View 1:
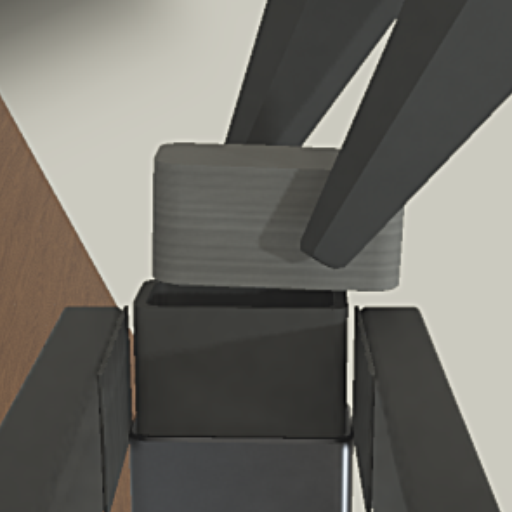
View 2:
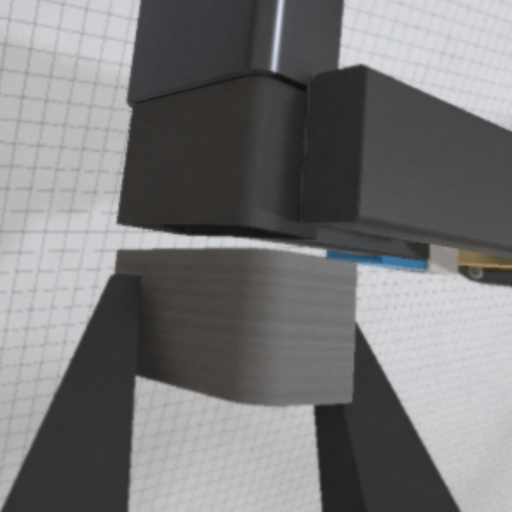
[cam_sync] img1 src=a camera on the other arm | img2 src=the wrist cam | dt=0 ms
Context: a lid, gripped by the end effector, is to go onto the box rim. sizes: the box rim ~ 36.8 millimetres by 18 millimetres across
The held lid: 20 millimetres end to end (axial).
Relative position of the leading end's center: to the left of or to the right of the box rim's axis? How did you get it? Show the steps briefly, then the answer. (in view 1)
Leading end at (274, 270), box rim at (242, 293)
Gap along the axis ≈ 4.1 mm
Pushed straight on, it lands at (274, 293)
Its miss has a component of 32.7 px to the right
Scale that way ≈ 5.7 px/mm
Offset = 32.7 / 5.7 = 5.7 mm
Answer: Right
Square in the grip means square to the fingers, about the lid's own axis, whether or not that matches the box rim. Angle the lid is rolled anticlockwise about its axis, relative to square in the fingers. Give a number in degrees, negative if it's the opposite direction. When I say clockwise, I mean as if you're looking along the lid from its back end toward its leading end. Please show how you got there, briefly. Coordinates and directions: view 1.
Across its leading end, its midline runs from (154, 266) to (394, 274)
Square in the fingers, that would run from (163, 281) to (375, 260)
So it's rolled about 27° clockwise
Answer: -27
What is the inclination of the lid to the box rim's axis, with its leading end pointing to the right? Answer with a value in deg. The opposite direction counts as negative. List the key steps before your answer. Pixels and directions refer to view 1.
Leading end at (274, 270)
20 mm back along its center line: (279, 157)
If it were straight, that would be at (275, 157)
The difference has a component of 4.6 px to the right
At about 5.88 px/mm, that's 4.6 / 5.88 = 0.8 mm
Its back end leans asin(0.8 / 20) = 2° that way, so its leading end points to the left
Answer: -2
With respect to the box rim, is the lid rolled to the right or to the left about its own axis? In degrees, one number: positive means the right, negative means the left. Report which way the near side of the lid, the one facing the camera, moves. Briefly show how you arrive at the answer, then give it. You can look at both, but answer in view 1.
Across its leading end, its midline runs from (154, 266) to (394, 274)
Matched to the box rim, that would run from (155, 265) to (394, 276)
So it's rolled about 2° to the right
Answer: +2
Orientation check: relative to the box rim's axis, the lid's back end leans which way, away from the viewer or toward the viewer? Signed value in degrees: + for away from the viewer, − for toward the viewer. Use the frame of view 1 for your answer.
0
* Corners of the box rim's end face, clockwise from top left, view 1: (144, 278), (345, 280), (349, 309), (130, 307)
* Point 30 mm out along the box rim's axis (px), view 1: (241, 122)
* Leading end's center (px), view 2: (227, 256)
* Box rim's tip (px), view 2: (209, 231)
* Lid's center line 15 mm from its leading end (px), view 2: (220, 348)
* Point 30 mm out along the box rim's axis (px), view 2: (189, 409)
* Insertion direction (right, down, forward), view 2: [0.11, -0.98, 0.17]
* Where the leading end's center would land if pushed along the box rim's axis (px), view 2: (230, 231)
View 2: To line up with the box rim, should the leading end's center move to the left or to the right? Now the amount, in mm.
Left, 3.6 mm
